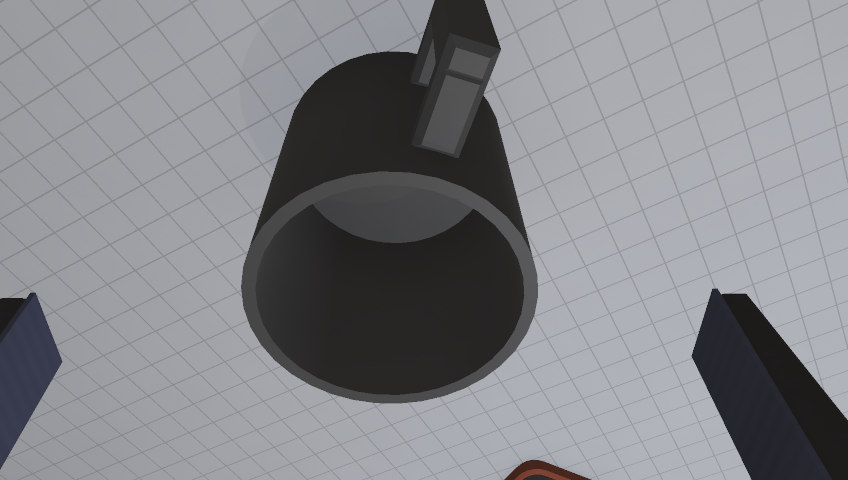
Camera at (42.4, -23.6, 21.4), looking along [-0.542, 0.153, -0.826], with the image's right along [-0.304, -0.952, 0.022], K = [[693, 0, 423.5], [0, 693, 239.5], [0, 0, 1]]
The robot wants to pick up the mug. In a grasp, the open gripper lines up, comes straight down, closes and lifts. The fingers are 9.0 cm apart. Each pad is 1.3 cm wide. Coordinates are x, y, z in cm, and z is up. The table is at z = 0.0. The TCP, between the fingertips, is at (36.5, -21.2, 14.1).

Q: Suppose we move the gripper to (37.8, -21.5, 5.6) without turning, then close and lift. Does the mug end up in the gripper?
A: Yes

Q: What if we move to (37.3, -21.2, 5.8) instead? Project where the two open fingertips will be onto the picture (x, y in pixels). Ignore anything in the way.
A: (181, 58) and (571, 59)
